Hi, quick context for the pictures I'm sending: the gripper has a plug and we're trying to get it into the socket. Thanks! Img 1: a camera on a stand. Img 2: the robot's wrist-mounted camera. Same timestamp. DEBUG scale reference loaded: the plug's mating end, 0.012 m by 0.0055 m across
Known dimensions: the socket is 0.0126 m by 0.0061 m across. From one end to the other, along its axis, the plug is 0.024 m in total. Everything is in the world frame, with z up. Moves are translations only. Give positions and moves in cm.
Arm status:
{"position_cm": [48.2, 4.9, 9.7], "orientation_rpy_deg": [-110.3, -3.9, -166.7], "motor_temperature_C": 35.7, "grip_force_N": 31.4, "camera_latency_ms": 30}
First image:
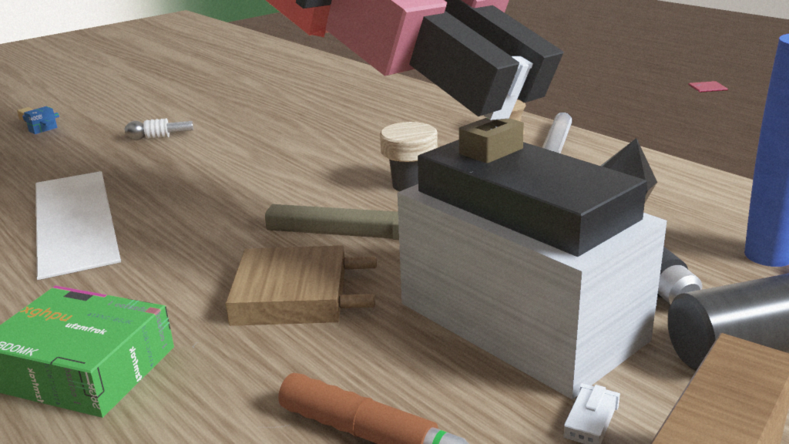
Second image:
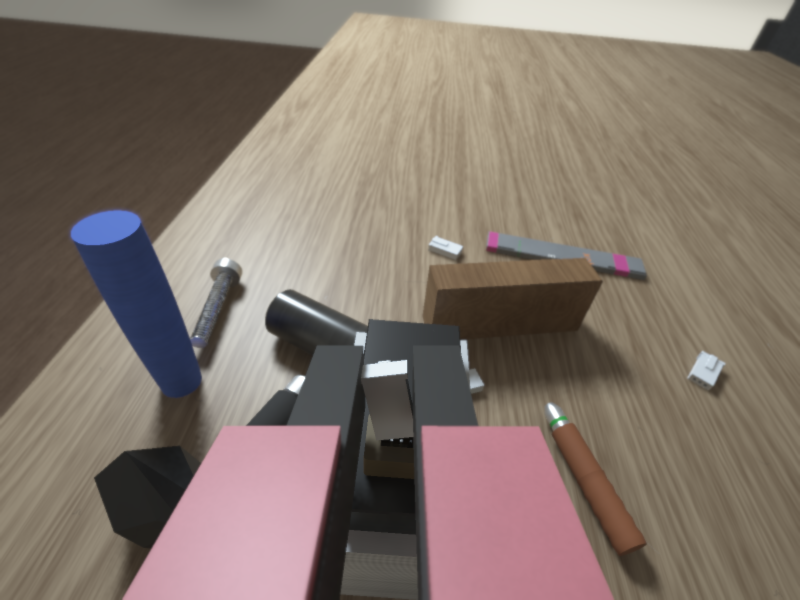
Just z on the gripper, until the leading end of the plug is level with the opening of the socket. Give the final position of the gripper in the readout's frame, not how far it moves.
[48.2, 4.9, 9.4]
